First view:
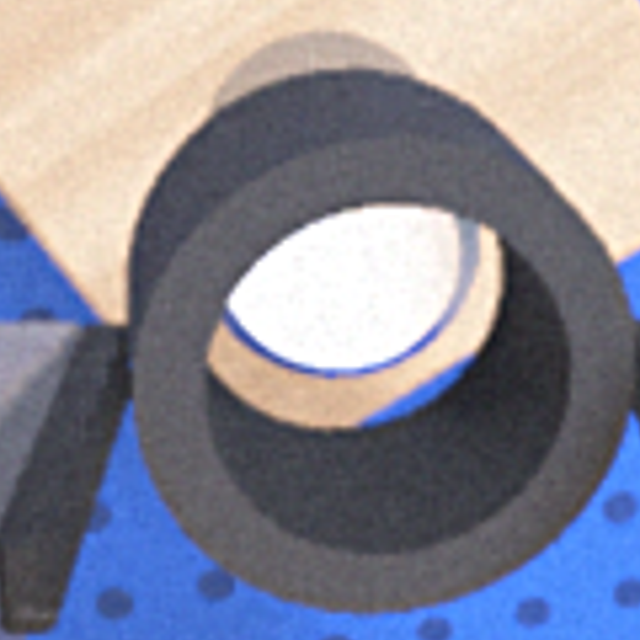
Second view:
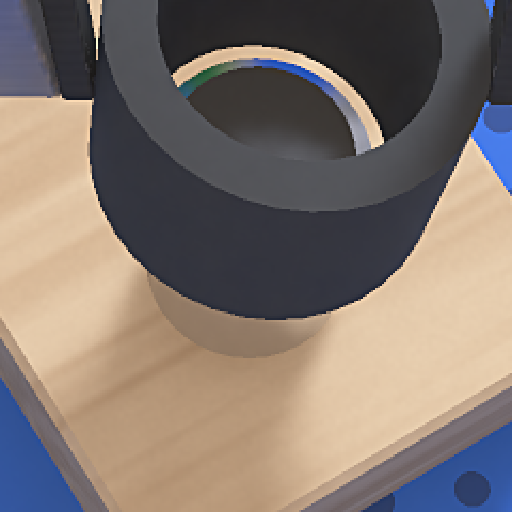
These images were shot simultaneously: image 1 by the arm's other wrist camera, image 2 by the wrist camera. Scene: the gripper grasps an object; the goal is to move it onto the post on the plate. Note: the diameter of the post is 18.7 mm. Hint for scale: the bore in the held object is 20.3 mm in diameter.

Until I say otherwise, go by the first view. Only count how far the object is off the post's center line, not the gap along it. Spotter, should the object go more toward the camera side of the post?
Yes

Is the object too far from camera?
Yes

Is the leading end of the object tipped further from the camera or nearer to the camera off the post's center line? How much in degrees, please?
further, 3 degrees

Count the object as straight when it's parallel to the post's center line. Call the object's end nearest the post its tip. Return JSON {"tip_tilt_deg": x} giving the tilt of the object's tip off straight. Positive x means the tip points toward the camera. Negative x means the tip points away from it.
{"tip_tilt_deg": -3}
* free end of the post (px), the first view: (341, 257)
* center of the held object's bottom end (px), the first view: (345, 282)
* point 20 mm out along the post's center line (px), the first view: (363, 391)
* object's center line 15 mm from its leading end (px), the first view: (381, 364)
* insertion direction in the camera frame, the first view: [-0.10, -0.40, 0.91]
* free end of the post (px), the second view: (261, 155)
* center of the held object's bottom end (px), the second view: (264, 159)
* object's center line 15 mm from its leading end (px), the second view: (293, 56)
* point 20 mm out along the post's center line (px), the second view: (279, 29)
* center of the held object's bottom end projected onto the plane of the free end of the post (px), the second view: (263, 167)
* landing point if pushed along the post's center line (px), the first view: (343, 273)
